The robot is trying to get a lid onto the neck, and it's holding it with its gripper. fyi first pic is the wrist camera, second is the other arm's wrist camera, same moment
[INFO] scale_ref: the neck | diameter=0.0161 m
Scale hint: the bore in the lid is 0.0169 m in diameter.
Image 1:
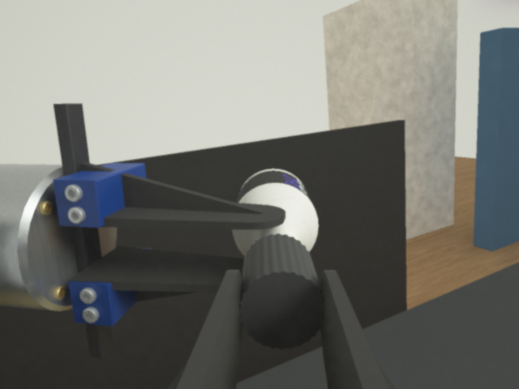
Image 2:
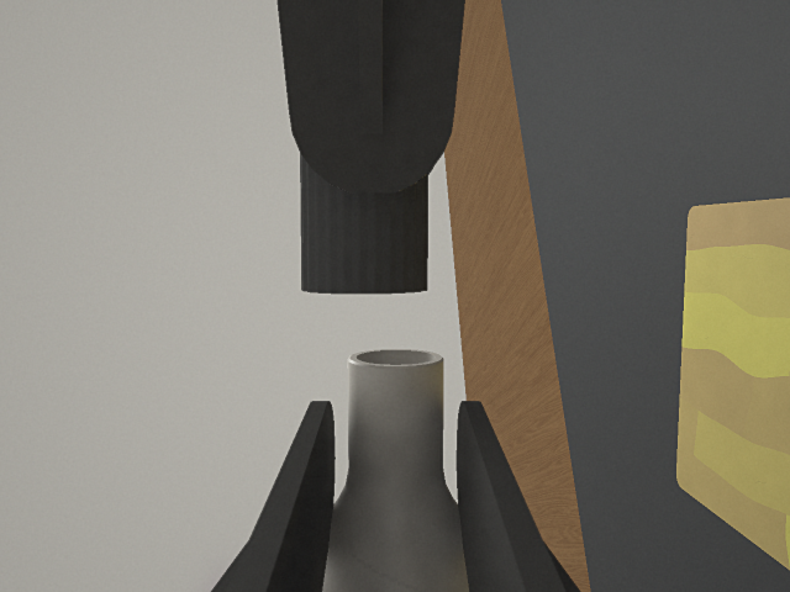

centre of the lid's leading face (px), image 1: [277, 265]
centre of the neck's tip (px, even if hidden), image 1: [278, 265]
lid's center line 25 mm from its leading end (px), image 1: [282, 310]
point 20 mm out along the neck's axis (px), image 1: [280, 295]
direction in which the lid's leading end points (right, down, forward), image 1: [0.00, -0.24, 0.97]
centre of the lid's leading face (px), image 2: [365, 290]
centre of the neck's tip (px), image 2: [395, 356]
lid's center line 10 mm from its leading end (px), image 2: [364, 229]
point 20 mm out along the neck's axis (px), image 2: [395, 237]
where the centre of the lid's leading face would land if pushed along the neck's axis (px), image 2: [365, 357]
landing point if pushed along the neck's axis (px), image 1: [276, 251]
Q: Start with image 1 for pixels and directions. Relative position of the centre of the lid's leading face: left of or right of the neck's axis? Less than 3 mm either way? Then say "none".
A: none
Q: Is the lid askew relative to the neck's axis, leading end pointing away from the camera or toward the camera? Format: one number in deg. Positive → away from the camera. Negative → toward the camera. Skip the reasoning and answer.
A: 0
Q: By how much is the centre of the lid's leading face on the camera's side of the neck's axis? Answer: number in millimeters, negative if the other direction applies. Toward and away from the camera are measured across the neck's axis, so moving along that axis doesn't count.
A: 5.1
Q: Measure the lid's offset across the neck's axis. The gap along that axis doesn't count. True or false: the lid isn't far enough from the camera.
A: True
